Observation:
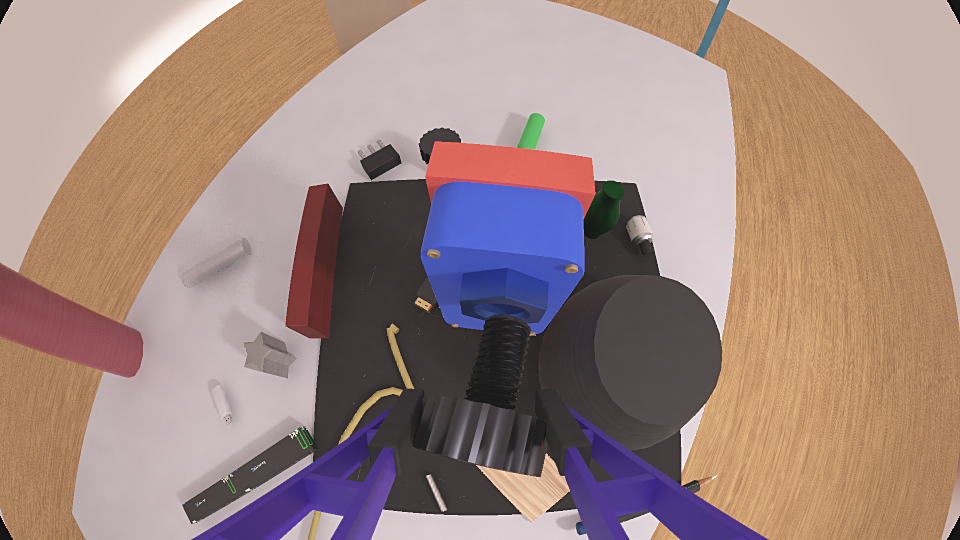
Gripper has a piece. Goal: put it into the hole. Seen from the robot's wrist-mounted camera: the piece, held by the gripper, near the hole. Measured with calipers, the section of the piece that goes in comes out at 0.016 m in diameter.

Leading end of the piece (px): (508, 325)
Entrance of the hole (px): (501, 312)
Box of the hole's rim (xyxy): [479, 305, 524, 319]
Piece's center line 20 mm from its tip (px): (494, 382)
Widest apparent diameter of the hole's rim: 45 px
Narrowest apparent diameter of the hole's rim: 13 px
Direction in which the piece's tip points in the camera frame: [0.24, -0.81, 0.54]
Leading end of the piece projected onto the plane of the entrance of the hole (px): (509, 306)
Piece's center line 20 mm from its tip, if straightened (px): (501, 385)
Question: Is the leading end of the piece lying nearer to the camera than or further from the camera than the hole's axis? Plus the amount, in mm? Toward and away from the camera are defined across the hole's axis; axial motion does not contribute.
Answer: 8.4 mm nearer
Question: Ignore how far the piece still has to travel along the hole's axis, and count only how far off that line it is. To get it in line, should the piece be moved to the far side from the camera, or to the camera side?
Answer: To the far side from the camera, 8.4 mm.
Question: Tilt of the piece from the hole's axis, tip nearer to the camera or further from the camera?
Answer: Further
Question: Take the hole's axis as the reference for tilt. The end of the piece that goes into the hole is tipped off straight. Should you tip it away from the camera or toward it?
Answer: toward
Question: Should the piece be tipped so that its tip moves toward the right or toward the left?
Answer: Its tip should move toward the left.
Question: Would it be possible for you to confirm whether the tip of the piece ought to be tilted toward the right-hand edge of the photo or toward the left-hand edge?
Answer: It ought to be tilted toward the left-hand edge.
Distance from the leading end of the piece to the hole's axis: 8.8 mm
